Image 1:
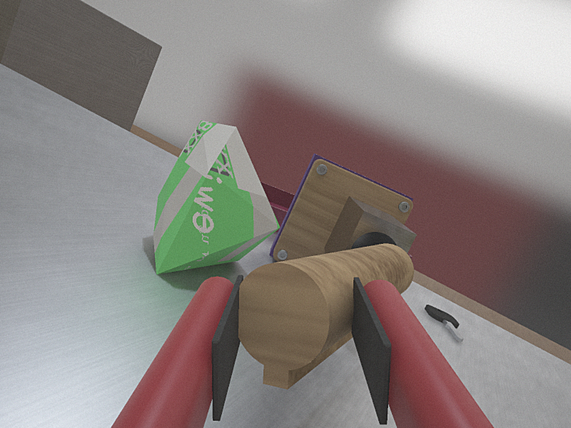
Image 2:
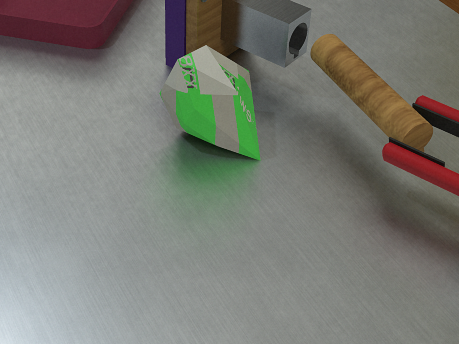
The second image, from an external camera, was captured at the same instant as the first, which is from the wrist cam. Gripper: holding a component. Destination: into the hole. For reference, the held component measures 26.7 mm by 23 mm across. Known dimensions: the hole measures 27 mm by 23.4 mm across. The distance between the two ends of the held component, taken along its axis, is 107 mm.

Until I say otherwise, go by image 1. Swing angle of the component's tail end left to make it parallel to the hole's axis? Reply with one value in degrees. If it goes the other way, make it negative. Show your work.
Leading end at (386, 270)
50 mm back along its center line: (353, 284)
If it were straight, that would be at (419, 314)
The difference has a component of 63.0 px left
At about 3.08 px/mm, that's 63.0 / 3.08 = 20.5 mm
Its tail end leans asin(20.5 / 50) = 24° that way, so its leading end points right
Answer: -24

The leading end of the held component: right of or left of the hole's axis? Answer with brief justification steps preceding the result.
Leading end at (386, 270), hole at (374, 255)
Gap along the axis ≈ 20.9 mm
Pushed straight in, it lands at (377, 257)
Its miss has a component of 3.3 px right
Scale that way ≈ 2.1 px/mm
Offset = 3.3 / 2.1 = 1.6 mm
Answer: right

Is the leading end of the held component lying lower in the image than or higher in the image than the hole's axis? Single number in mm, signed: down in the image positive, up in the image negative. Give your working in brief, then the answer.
Leading end at (386, 270), hole at (374, 255)
Gap along the axis ≈ 20.9 mm
Pushed straight in, it lands at (377, 257)
Its miss has a component of 2.0 px down in the image
Scale that way ≈ 2.03 px/mm
Offset = 2.0 / 2.03 = 1.0 mm
Answer: 1.0

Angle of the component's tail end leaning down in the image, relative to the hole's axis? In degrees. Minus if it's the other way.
-10

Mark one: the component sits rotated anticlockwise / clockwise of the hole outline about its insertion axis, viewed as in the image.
anticlockwise

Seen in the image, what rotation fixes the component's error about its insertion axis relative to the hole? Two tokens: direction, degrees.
clockwise 23
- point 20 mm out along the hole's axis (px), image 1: (382, 267)
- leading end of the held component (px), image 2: (324, 48)
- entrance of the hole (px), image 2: (298, 38)
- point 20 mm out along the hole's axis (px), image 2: (322, 48)
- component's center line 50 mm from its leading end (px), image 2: (364, 87)
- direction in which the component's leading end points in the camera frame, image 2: [-0.44, -0.61, 0.66]
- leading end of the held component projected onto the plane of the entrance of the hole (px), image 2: (299, 37)
